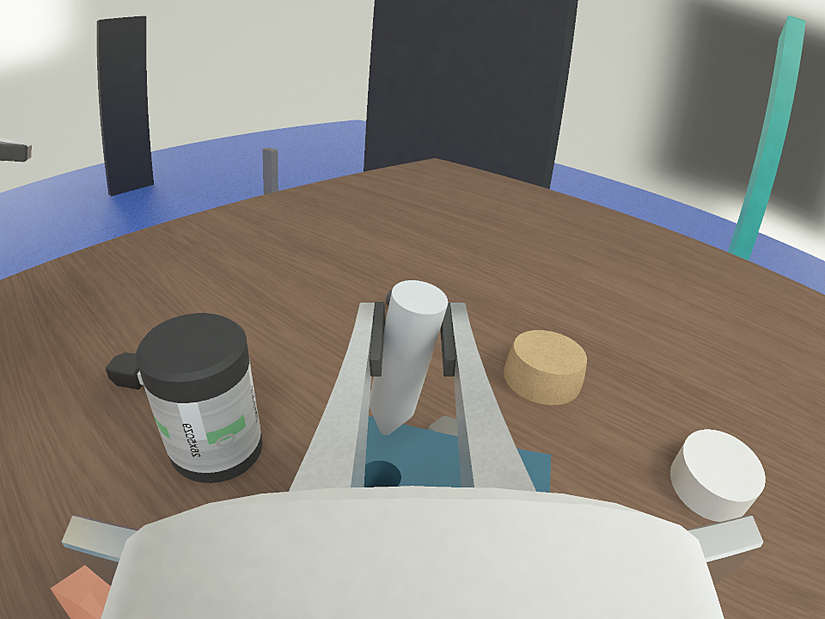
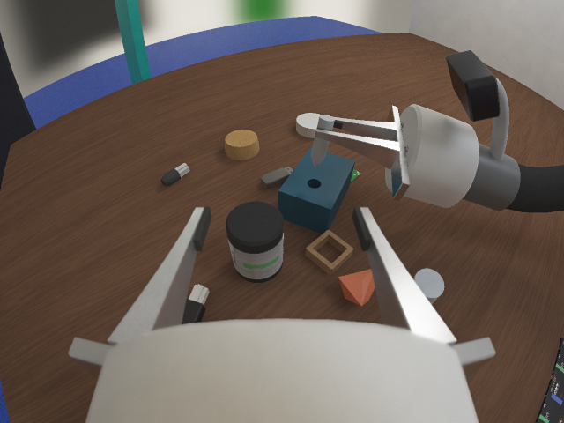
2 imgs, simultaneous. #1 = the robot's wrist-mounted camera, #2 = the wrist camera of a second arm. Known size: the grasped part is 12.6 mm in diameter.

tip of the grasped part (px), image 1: [385, 430]
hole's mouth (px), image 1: [380, 476]
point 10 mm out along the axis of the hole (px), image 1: [381, 455]
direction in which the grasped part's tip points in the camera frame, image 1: [-0.20, 0.79, 0.58]
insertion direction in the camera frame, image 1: [-0.08, 0.86, 0.50]
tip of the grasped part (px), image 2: [315, 166]
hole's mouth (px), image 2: [314, 183]
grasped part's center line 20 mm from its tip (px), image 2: [320, 147]
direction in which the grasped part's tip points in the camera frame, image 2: [-0.14, 0.74, 0.66]
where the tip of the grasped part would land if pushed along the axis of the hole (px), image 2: [313, 182]
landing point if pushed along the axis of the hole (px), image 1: [382, 474]
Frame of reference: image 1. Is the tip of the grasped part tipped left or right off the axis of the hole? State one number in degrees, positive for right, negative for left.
-6.8
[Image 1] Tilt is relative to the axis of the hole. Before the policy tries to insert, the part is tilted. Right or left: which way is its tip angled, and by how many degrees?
Left, 6.8 degrees
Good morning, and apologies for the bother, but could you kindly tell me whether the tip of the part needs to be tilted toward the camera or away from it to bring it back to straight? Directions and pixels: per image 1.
Toward
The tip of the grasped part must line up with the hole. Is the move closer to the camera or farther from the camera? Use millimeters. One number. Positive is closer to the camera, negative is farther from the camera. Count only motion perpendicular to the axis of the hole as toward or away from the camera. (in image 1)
0.9
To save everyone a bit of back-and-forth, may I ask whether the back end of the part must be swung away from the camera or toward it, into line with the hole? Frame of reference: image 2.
Toward
